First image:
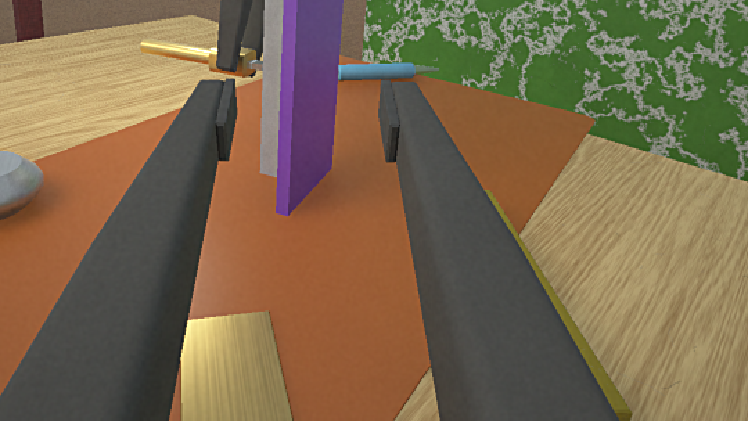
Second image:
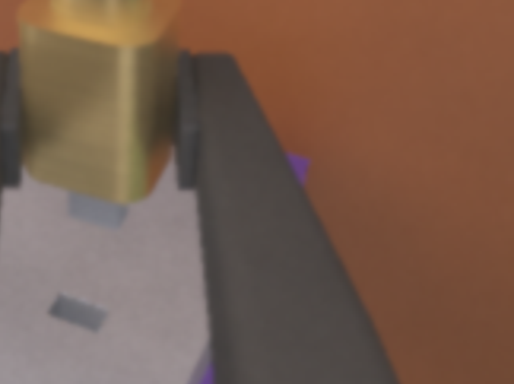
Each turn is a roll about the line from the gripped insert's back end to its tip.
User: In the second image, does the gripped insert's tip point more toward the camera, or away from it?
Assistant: Away
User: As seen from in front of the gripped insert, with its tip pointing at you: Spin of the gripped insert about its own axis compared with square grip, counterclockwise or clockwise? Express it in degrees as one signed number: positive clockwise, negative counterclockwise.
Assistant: -22.1
